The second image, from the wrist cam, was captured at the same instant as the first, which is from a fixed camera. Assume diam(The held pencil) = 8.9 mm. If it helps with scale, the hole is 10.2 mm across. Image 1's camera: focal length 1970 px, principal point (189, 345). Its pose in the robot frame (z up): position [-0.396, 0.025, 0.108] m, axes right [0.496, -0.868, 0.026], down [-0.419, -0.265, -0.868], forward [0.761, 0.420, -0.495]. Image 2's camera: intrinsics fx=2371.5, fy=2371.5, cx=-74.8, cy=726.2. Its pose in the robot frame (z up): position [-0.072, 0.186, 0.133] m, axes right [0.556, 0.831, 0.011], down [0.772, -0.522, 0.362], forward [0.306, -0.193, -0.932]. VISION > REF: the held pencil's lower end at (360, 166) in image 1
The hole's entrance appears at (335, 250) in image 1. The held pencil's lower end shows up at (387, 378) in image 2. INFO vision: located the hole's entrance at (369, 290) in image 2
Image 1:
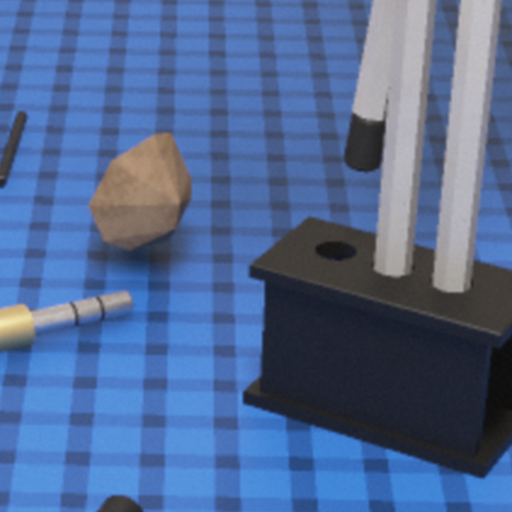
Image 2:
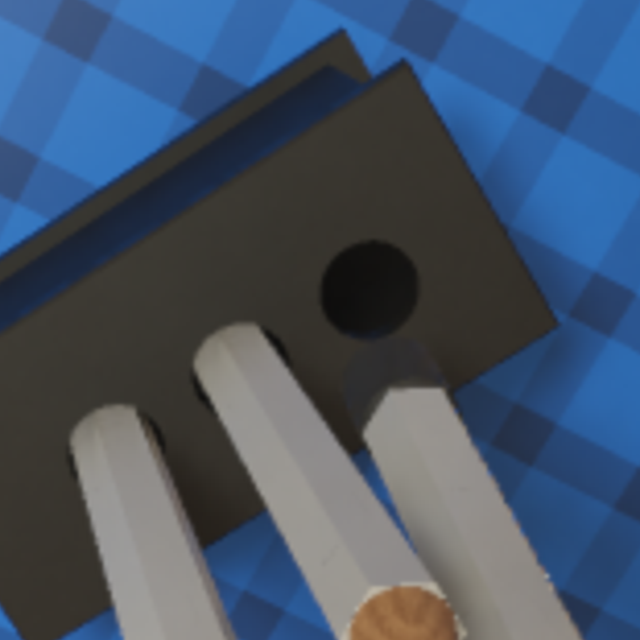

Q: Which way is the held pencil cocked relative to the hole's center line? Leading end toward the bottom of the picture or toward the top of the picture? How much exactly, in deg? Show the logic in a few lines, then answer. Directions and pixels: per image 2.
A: Leading end at (387, 378)
50 mm back along its center line: (502, 608)
If it were straight, that would be at (518, 531)
The difference has a component of 78.5 px toward the bottom of the picture
At about 12.99 px/mm, that's 78.5 / 12.99 = 6.0 mm
Its tail end leans asin(6.0 / 50) = 7° that way, so its leading end points toward the top of the picture
=> up, 7°

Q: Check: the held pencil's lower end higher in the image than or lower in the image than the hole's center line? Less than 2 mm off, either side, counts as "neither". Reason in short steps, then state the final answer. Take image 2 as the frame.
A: Leading end at (387, 378), hole at (369, 290)
Gap along the axis ≈ 22.7 mm
Pushed straight in, it lands at (344, 328)
Its miss has a component of 37.7 px toward the bottom of the picture
Scale that way ≈ 9.81 px/mm
Offset = 37.7 / 9.81 = 3.8 mm
=> lower

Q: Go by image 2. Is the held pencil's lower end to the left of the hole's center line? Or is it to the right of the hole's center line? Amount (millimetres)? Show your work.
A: Leading end at (387, 378), hole at (369, 290)
Gap along the axis ≈ 22.7 mm
Pushed straight in, it lands at (344, 328)
Its miss has a component of 22.6 px to the left
Scale that way ≈ 9.81 px/mm
Offset = 22.6 / 9.81 = 2.3 mm
=> left, 2.3 mm

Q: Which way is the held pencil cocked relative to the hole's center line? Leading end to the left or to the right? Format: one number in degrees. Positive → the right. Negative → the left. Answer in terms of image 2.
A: 1
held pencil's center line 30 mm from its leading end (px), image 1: (384, 46)
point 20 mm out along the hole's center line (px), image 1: (341, 175)
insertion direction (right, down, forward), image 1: [-0.03, 0.87, 0.50]
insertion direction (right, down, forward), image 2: [-0.01, -0.36, 0.93]
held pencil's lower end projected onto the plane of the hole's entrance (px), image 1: (354, 251)
